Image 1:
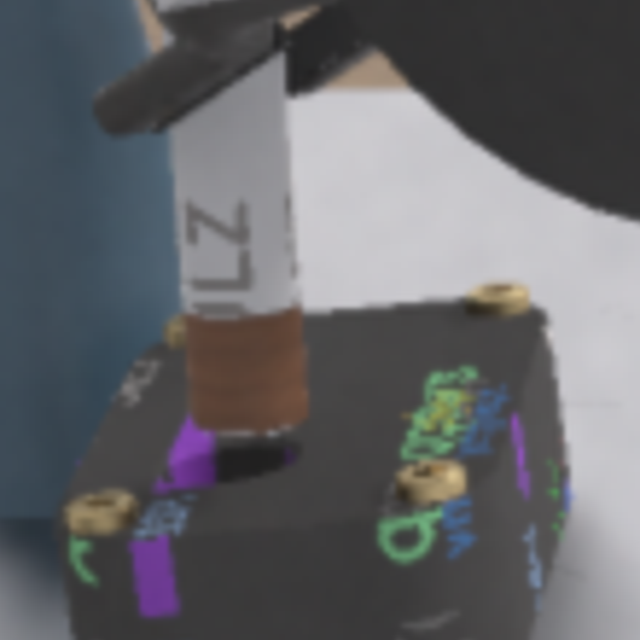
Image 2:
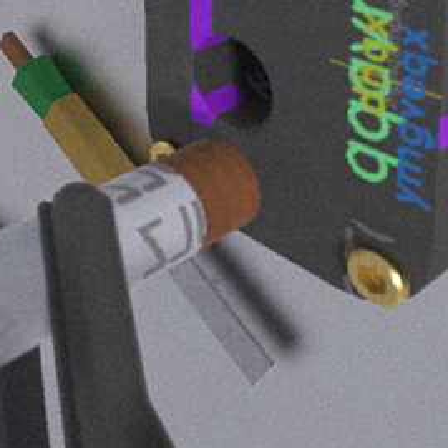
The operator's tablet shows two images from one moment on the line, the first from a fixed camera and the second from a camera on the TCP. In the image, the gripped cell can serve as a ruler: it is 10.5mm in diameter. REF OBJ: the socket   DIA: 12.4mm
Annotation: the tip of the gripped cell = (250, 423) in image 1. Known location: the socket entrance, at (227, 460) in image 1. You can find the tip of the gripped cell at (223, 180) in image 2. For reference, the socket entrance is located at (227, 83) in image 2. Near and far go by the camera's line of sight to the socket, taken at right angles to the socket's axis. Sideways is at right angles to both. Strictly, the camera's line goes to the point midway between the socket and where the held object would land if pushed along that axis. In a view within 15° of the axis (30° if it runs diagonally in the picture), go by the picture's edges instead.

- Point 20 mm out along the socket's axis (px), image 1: (196, 250)
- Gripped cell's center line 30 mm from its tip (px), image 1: (227, 93)
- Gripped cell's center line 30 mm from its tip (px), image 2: (46, 270)
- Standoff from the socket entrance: 6.2 mm
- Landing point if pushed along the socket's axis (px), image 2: (255, 163)
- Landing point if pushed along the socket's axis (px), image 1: (259, 488)
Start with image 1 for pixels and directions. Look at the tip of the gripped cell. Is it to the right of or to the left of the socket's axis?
Right
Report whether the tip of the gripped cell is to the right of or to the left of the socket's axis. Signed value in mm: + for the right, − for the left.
2.5
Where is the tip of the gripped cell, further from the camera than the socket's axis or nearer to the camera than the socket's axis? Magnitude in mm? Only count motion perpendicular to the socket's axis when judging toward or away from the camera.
Nearer, 10.0 mm
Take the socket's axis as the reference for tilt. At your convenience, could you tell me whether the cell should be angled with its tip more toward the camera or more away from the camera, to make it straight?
Away
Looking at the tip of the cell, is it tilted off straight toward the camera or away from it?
Toward
